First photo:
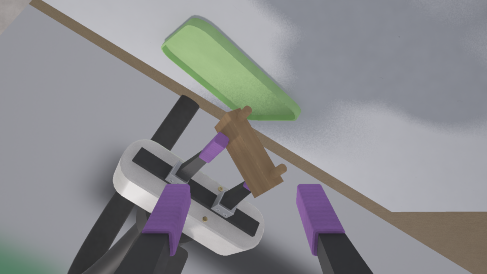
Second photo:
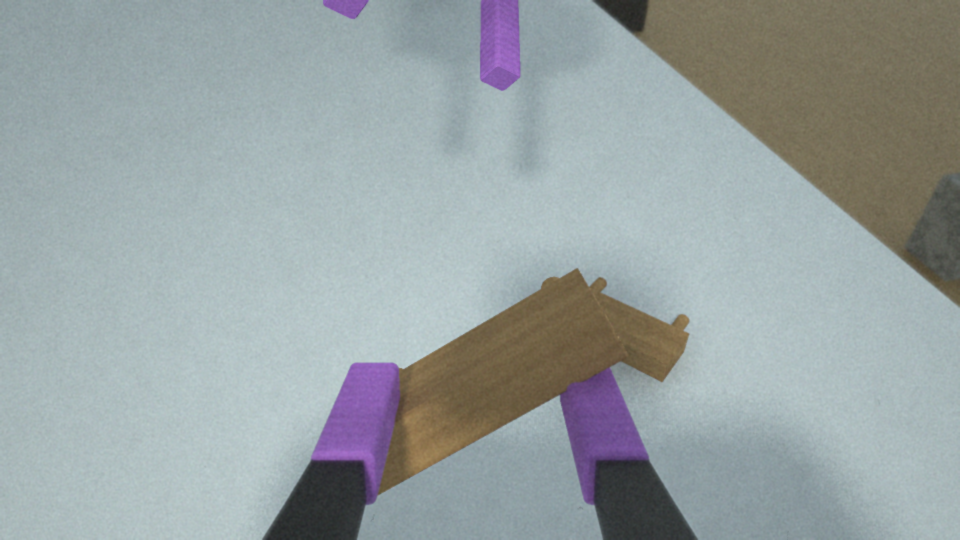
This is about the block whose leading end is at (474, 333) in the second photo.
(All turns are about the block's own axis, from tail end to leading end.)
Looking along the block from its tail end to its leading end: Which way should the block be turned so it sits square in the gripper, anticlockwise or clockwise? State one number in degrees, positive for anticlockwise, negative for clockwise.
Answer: -32

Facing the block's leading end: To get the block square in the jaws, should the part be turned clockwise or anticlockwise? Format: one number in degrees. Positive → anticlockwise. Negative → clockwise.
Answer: 32

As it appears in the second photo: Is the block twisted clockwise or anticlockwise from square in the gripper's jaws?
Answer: anticlockwise

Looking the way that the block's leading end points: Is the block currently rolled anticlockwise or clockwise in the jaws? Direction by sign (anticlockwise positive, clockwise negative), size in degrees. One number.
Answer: 32
